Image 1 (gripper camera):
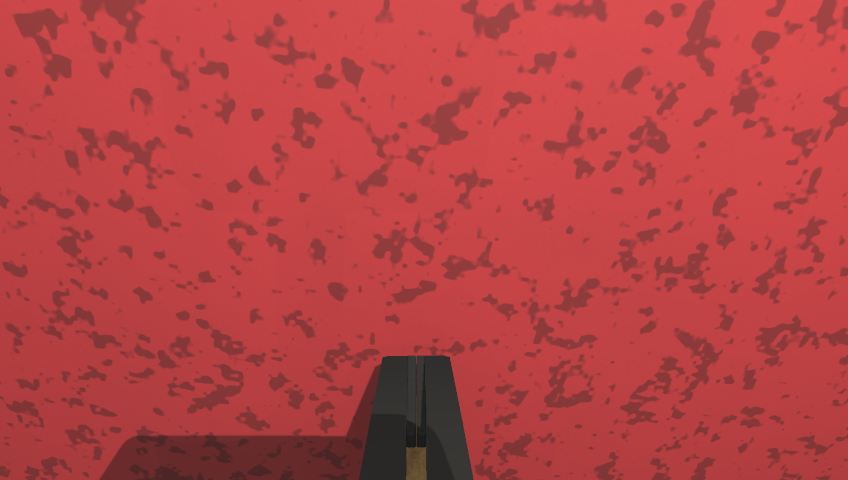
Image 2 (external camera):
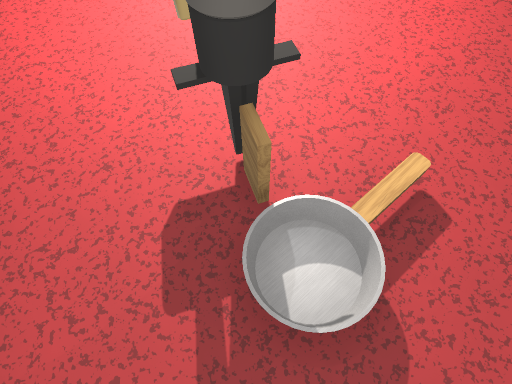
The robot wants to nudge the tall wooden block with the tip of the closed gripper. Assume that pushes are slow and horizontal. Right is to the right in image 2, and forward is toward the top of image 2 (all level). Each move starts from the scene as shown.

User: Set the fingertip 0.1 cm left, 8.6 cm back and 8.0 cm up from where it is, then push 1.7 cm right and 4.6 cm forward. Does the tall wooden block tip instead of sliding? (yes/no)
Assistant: yes

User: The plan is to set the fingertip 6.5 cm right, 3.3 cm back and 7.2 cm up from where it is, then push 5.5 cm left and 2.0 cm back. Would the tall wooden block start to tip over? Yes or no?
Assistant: Yes
